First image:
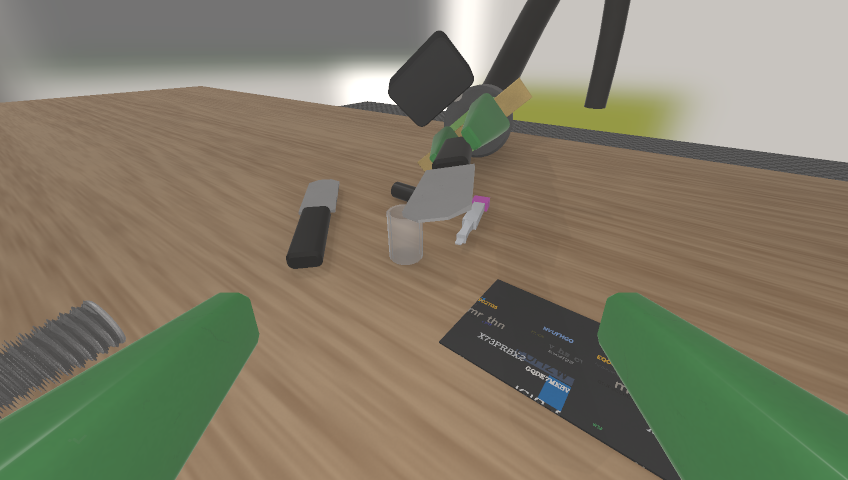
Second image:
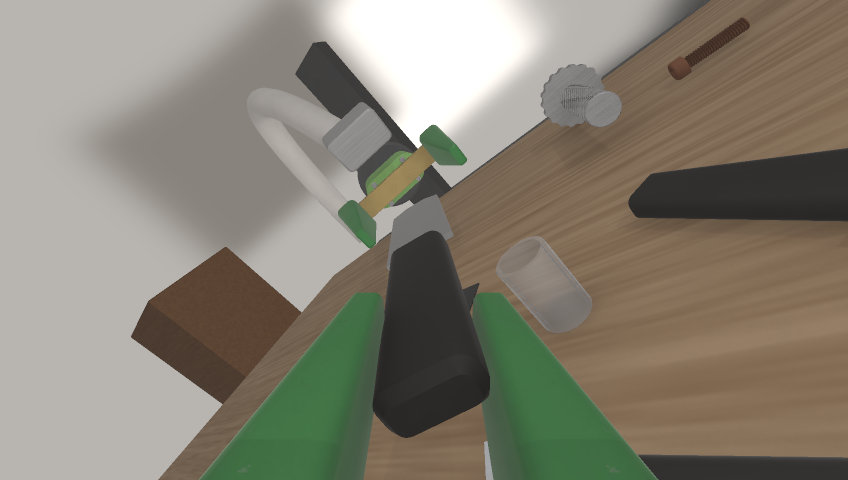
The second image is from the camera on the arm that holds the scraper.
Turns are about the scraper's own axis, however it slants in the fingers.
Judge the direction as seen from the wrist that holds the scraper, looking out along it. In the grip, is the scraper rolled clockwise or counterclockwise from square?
Counterclockwise
